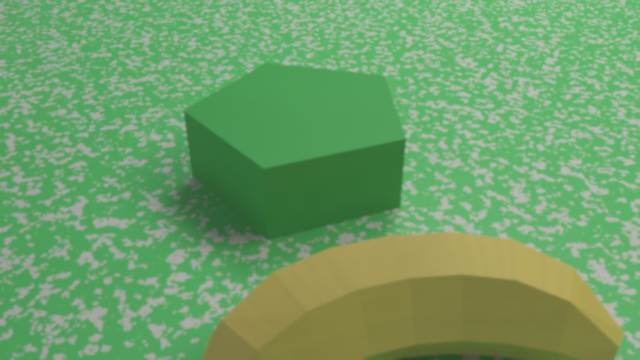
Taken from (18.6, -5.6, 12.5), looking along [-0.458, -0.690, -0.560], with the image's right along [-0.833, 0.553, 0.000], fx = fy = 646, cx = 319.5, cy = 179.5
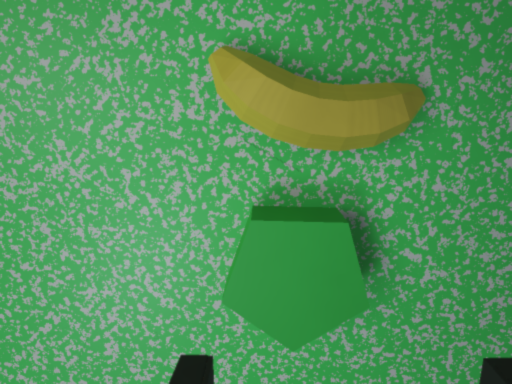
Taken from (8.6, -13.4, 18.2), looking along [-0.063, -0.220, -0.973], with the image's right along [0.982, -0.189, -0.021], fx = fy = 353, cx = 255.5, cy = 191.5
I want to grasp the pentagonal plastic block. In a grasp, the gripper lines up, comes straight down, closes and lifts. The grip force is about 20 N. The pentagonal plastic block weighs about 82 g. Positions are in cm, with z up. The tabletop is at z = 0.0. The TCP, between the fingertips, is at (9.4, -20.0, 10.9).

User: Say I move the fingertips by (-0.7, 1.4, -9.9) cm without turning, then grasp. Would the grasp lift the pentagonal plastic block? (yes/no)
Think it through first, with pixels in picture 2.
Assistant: Open fingertips: (221, 212) and (346, 212)
Their height above the table: 0.9 cm
Way in: clear.
The fingers overlap it by 1.7 cm from their tips.
Width at the pads: 4.8 cm
Once gripped, the pads press on it about 20° from head-on.
Weight: about 82 g
Center of mass: (294, 270), 2.9 cm horizontally from the middle of where it's gripped
The pads can hold that.
Answer: yes
